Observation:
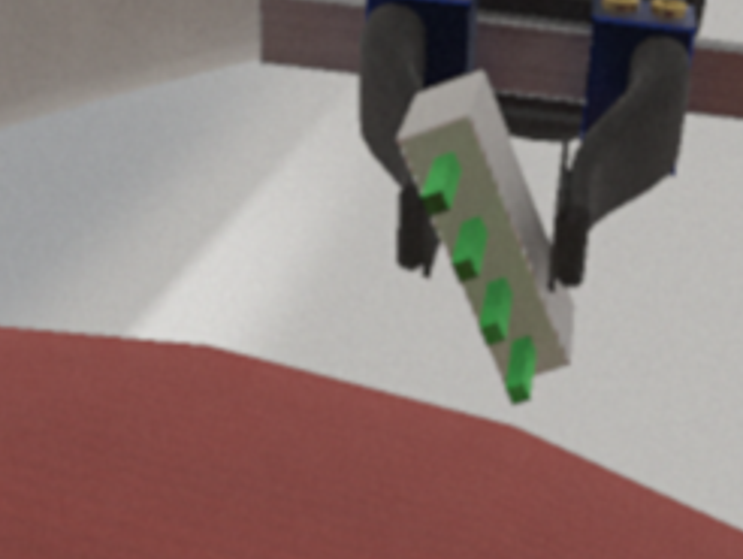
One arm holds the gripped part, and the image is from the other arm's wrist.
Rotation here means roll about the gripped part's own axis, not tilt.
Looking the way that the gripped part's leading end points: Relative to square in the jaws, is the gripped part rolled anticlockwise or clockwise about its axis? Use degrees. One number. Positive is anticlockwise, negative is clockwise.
-26
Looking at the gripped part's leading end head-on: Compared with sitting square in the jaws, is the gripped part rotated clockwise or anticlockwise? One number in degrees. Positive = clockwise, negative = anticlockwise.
-26
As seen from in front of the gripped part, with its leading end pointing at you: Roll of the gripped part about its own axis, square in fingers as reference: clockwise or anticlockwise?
Anticlockwise
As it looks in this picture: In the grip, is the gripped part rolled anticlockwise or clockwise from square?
Anticlockwise
